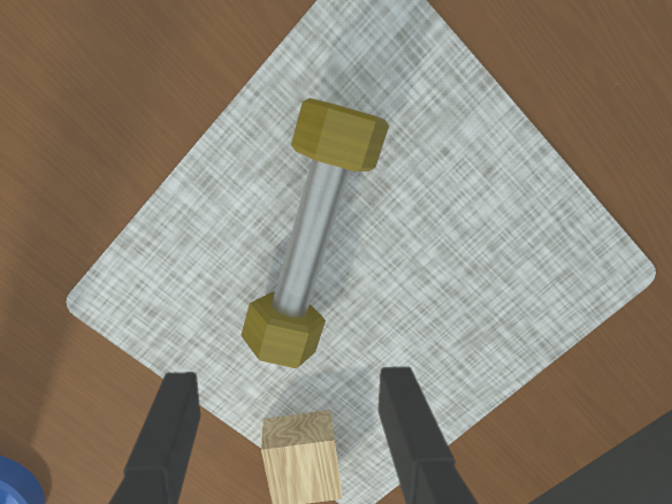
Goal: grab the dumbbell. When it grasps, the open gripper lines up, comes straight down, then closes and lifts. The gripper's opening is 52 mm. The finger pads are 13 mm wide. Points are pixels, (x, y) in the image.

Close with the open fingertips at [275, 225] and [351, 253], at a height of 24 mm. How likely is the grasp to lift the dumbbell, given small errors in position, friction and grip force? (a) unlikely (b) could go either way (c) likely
b
